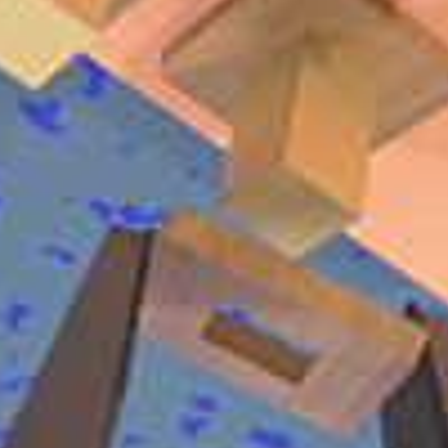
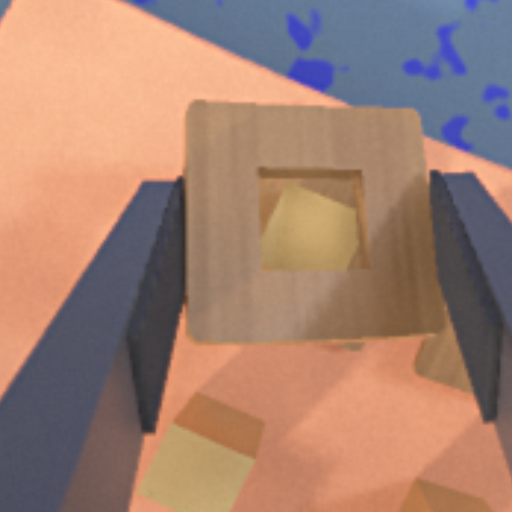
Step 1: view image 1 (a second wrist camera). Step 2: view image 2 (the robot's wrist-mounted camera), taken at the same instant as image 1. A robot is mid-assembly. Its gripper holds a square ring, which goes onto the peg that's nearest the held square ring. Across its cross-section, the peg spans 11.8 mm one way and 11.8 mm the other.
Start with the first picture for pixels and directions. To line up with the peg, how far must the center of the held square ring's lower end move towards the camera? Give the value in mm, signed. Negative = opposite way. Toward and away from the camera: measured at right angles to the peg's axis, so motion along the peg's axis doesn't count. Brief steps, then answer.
Leading end at (274, 313), peg at (288, 213)
Gap along the axis ≈ 12.7 mm
Pushed straight on, it lands at (290, 222)
Its miss has a component of 8.2 px away from the camera
Scale that way ≈ 5.56 px/mm
Offset = 8.2 / 5.56 = 1.5 mm
=> 1.5
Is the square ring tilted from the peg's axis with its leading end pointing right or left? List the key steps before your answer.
Leading end at (274, 313)
10 mm back along its center line: (235, 391)
If it were straight, that would be at (261, 391)
The difference has a component of 25.7 px left
At about 9.64 px/mm, that's 25.7 / 9.64 = 2.7 mm
Its rear end leans asin(2.7 / 10) = 16° that way, so its leading end points right
=> right
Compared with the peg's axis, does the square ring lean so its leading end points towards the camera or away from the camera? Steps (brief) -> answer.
If it were straight, the square ring would be seen about 55° from end-on
It's seen about 67° from end-on
Its rear end leans 67 - 55 = 12° away from the camera, so its leading end points towards the camera
=> towards
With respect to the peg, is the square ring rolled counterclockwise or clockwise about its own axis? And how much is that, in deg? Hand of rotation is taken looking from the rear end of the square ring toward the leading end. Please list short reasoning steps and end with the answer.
Across its leading end, its midline runs from (157, 252) to (392, 372)
Matched to the peg, that would run from (176, 236) to (365, 383)
So it's rolled about 26° counterclockwise
=> 26° counterclockwise
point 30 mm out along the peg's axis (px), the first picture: (249, 445)
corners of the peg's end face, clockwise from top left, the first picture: (215, 208), (284, 164), (362, 218), (292, 259)
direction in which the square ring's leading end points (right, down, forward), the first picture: [0.41, -0.78, 0.47]
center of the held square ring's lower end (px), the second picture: (305, 227)
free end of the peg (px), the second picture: (311, 238)
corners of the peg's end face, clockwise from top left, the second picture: (288, 181), (370, 216), (334, 295), (251, 259)
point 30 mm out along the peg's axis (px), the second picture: (311, 238)
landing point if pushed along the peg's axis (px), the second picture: (306, 228)
